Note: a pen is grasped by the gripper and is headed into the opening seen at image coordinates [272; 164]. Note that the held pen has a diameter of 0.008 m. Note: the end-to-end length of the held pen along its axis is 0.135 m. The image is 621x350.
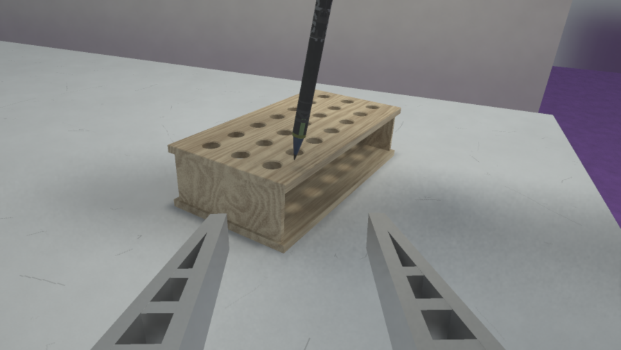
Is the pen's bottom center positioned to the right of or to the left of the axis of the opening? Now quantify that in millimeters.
Right, 13.2 mm
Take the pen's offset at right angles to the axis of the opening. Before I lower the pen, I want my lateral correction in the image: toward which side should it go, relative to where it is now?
The left.
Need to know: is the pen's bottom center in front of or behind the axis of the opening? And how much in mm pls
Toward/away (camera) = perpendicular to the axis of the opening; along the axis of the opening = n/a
In front, 1.9 mm
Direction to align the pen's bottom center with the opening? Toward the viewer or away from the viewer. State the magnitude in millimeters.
Away, 1.9 mm
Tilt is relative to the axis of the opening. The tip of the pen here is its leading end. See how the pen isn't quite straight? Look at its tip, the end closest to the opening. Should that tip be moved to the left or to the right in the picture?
Right
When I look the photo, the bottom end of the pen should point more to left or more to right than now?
right
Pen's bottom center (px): [294, 159]
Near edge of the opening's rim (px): [271, 168]
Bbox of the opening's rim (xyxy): [262, 160, 281, 168]
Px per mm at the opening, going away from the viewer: 0.7
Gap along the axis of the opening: 4.4 mm
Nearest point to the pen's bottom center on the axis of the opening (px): [272, 157]
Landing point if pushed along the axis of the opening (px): [294, 166]
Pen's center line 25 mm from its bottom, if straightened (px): [295, 119]
